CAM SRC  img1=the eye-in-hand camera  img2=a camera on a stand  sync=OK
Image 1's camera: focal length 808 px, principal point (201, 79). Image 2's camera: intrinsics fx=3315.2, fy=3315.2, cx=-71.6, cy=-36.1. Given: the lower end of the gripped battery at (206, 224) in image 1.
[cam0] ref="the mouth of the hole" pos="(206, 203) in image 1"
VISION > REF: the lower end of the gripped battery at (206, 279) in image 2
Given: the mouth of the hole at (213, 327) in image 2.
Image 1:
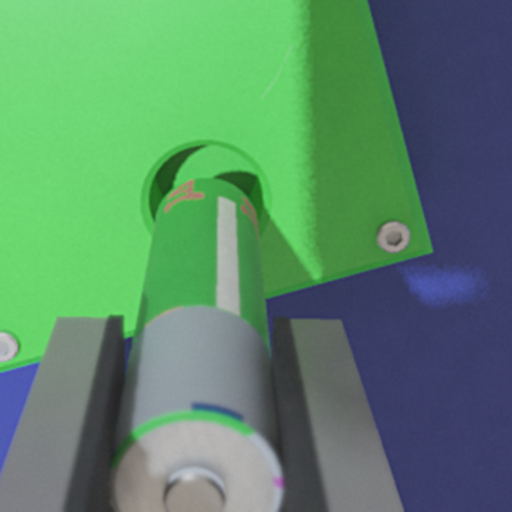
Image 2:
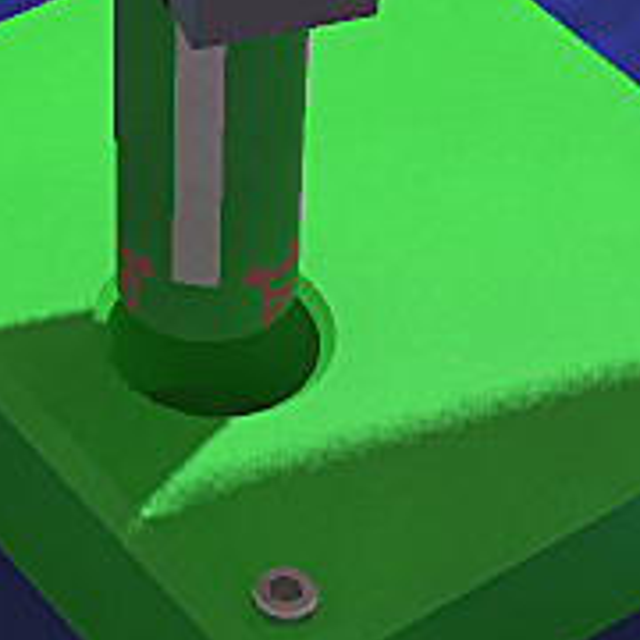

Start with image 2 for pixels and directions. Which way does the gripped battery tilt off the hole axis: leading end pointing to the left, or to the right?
Right
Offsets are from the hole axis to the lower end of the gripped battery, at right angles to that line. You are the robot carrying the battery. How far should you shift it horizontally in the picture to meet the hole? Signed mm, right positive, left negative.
+0.9 mm
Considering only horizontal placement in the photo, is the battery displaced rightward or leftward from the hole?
It's displaced leftward.
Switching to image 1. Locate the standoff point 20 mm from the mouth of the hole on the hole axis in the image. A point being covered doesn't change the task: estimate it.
(206, 262)
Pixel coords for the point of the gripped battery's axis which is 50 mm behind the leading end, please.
(194, 490)
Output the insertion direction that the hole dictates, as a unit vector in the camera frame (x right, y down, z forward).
[0.00, -0.21, 0.98]
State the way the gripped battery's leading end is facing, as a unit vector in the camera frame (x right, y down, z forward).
[0.02, -0.26, 0.97]
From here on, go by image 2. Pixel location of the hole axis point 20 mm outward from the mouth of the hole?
(231, 141)
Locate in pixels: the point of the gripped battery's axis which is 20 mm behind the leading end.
(210, 87)
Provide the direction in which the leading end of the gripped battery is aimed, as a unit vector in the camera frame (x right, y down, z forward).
[0.04, 0.78, 0.63]
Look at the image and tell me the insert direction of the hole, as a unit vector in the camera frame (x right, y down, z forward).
[-0.01, 0.77, 0.63]
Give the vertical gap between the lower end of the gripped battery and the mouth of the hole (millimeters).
5.6 mm
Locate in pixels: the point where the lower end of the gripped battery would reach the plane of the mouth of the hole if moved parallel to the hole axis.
(201, 330)
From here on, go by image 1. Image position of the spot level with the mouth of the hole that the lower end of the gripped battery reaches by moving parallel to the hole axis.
(206, 209)
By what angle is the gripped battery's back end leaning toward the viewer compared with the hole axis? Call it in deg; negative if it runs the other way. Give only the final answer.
-3
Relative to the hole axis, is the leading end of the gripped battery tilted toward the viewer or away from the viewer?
Toward
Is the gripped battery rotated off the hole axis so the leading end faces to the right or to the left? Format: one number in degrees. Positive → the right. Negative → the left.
1
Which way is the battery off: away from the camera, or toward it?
away
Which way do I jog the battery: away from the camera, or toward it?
toward
